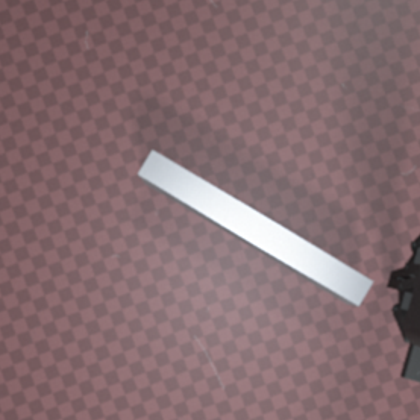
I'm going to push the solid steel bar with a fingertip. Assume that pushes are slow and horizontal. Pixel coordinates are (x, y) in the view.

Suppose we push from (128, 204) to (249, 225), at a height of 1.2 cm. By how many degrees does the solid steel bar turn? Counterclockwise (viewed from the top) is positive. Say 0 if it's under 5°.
-14
